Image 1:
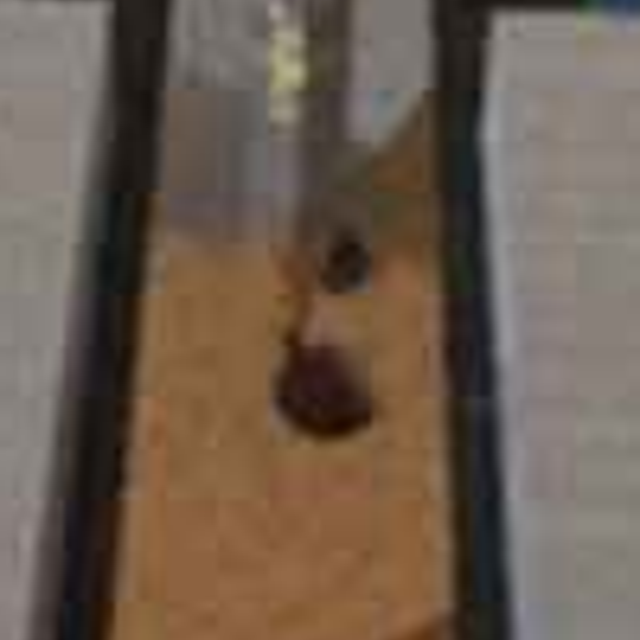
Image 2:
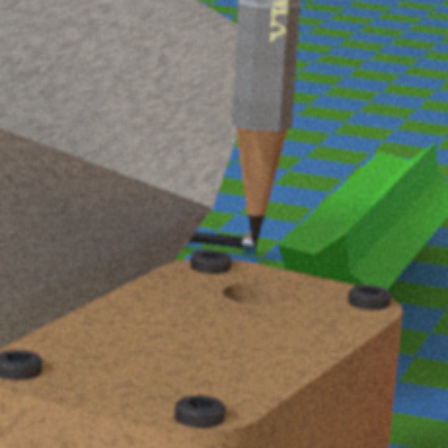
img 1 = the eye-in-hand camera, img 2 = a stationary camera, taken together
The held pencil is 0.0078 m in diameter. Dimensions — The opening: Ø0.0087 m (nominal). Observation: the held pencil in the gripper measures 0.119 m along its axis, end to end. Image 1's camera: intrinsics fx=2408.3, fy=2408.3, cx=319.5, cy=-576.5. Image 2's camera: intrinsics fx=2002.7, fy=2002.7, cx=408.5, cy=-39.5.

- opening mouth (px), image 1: (329, 389)
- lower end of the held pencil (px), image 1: (291, 355)
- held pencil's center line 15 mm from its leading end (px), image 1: (295, 208)
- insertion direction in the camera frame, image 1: [0.00, 0.84, 0.55]
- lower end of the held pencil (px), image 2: (254, 242)
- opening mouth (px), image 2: (255, 293)
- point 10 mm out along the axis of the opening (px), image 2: (261, 220)
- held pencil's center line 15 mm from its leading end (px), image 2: (261, 128)
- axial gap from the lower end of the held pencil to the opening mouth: 8.2 mm
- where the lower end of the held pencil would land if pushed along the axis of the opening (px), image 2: (249, 303)
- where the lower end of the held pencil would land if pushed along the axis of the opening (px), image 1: (291, 423)
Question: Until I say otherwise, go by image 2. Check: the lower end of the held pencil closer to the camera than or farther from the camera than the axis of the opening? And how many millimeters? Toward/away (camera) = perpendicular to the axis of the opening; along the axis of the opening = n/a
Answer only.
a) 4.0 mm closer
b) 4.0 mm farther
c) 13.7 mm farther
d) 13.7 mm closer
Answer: a
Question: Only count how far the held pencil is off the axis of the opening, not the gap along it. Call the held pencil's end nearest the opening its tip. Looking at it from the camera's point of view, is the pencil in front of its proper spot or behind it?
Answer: front
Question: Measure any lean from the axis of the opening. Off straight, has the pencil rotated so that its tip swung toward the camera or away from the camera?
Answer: Toward the camera
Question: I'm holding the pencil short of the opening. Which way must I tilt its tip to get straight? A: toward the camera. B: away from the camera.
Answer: B
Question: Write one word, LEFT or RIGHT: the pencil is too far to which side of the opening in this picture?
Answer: LEFT
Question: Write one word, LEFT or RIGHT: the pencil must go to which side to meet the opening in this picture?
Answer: RIGHT
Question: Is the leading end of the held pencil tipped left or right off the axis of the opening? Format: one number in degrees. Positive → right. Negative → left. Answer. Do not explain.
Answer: 1
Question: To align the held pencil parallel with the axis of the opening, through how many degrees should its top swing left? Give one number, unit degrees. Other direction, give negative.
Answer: -1
